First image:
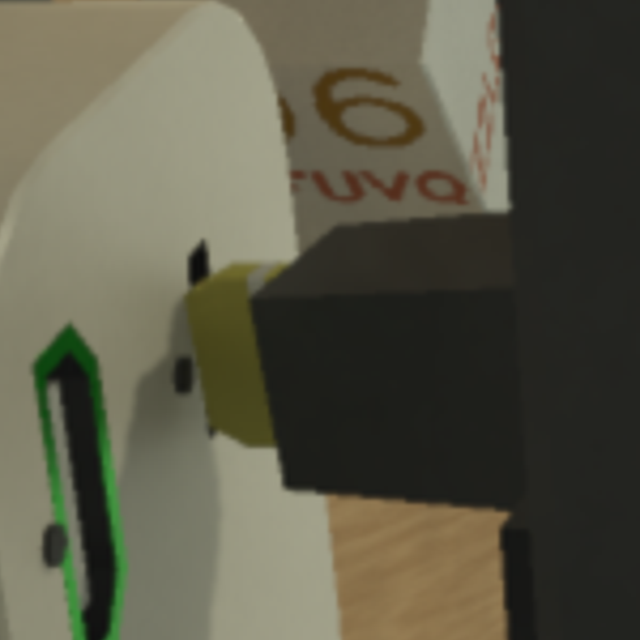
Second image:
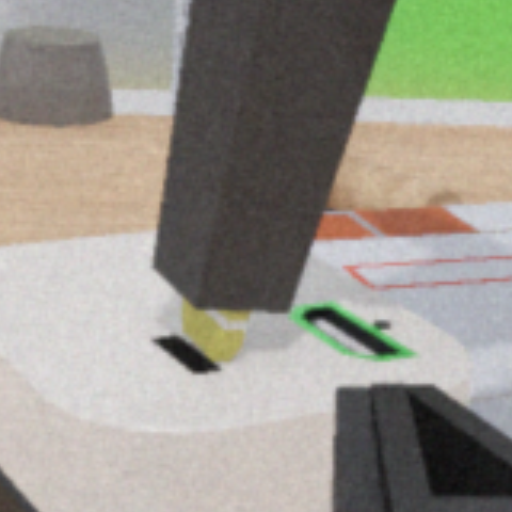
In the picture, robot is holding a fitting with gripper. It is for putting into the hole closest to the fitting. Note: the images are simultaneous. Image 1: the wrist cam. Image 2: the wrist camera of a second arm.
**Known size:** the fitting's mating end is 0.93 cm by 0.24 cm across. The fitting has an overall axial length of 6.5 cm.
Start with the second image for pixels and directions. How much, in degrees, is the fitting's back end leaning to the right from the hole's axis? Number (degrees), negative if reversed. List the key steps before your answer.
Tip at (206, 346)
30 mm back along its center line: (278, 45)
If it were straight, that would be at (222, 37)
The difference has a component of 56.3 px to the right
At about 11.05 px/mm, that's 56.3 / 11.05 = 5.1 mm
Its back end leans asin(5.1 / 30) = 10° that way, so its tip points to the left
So: 10
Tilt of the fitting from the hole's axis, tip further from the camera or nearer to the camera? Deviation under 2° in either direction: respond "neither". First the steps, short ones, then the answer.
If it were straight, the fitting would be seen about 69° from end-on
It's seen about 69° from end-on
Its back end leans 69 - 69 = 0°
So: neither
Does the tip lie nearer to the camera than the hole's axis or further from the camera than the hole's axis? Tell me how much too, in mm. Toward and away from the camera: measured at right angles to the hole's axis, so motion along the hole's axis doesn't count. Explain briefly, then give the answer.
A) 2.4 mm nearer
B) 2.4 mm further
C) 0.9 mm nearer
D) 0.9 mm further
The second image: tip at (206, 346), hole at (185, 354)
The first image: tip at (204, 355), hole at (207, 339)
Let g be the gap along the axis, d the offset away from the second image's camera, and s the offset to the right in the second image
s ≈ 1.9 mm
In the second image it looks 0.8 mm out along the axis: 0.93 g + 0.37 d = 0.8
In the first image it looks 0.8 mm across the axis (down is positive): 1.0 d - 0.07 s = 0.8
Solving: g = 0.5 mm, d = 0.9 mm
So: D
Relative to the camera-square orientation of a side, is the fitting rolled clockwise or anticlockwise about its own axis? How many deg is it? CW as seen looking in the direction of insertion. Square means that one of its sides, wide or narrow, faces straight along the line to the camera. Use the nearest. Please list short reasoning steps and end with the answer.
Across its tip, its midline runs from (197, 346) to (214, 346)
Square to the camera, that would run from (196, 344) to (215, 348)
So it's rolled about 31° anticlockwise
So: anticlockwise, 31°
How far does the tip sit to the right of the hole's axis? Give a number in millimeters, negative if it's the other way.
1.9
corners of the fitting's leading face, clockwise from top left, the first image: (183, 295), (200, 281), (225, 413), (209, 428)
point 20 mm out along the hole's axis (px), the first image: (590, 341)
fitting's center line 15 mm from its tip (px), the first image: (478, 355)
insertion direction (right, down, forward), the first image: [-0.99, 0.00, 0.11]
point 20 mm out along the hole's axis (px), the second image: (195, 152)
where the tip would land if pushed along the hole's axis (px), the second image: (205, 351)
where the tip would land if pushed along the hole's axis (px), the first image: (194, 355)
